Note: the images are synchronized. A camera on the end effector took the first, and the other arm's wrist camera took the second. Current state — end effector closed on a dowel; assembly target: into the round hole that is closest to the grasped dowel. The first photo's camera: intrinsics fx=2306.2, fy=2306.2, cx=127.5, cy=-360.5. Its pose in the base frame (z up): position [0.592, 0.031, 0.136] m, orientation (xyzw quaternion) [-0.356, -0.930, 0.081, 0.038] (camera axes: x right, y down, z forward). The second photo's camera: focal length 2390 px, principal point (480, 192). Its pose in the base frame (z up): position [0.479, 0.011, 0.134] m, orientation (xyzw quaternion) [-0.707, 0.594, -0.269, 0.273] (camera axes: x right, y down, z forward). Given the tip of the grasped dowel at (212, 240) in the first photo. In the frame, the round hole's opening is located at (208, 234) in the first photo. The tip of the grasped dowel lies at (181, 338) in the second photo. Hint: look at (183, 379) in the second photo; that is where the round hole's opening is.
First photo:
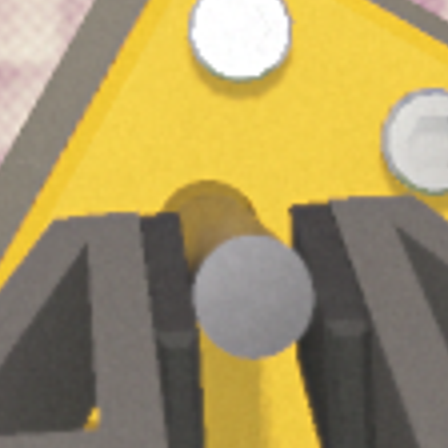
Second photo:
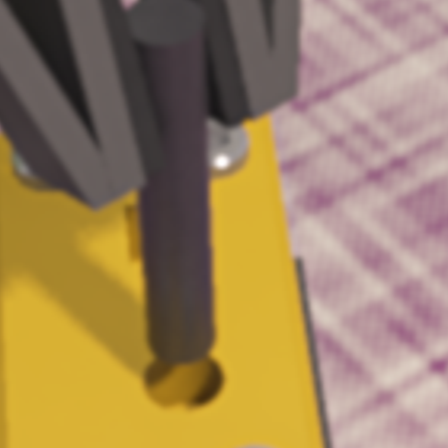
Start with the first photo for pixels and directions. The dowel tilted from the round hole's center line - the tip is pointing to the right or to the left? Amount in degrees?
0°

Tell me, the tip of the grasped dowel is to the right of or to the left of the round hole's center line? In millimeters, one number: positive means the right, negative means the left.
0
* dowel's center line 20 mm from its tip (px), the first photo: (235, 272)
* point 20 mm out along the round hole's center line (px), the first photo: (227, 264)
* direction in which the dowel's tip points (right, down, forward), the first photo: [-0.02, 0.18, 0.98]
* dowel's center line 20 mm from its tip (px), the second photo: (171, 147)
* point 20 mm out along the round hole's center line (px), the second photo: (174, 195)
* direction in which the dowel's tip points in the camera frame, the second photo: [-0.05, 0.70, 0.71]
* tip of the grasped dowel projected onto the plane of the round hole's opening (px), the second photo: (183, 379)
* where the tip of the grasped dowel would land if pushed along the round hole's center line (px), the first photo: (208, 234)
